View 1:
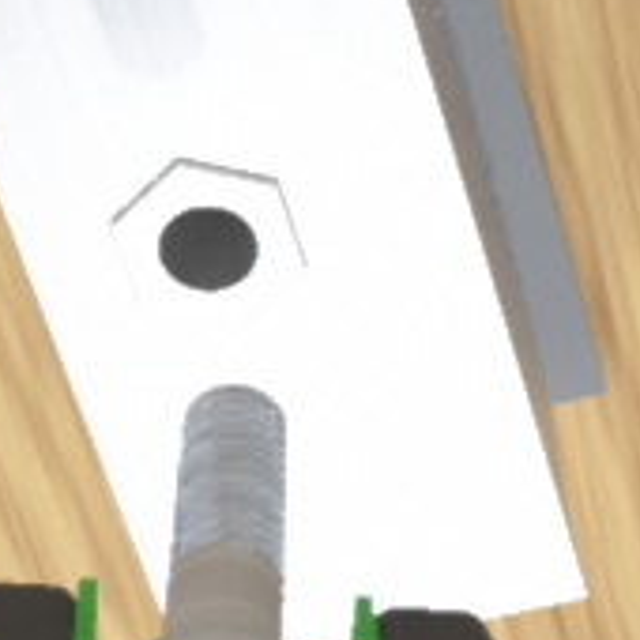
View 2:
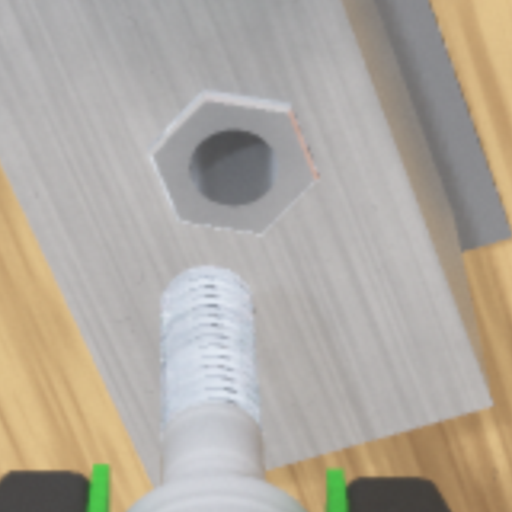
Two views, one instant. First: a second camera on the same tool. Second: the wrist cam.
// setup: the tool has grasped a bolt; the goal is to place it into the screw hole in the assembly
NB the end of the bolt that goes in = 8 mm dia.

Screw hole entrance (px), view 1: [208, 249]
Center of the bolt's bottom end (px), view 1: [235, 424]
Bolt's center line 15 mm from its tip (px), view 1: [227, 565]
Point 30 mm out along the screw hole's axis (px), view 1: [197, 487]
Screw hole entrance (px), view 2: [233, 168]
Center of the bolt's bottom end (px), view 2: [206, 302]
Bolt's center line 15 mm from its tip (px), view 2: [211, 420]
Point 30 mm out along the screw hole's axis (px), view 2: [238, 369]
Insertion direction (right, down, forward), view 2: [0.01, -0.38, 0.92]
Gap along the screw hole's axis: 22 mm
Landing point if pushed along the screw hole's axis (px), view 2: [207, 162]
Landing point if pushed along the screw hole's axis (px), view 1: [238, 257]

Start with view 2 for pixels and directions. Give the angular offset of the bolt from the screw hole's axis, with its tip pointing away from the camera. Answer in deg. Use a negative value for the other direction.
0
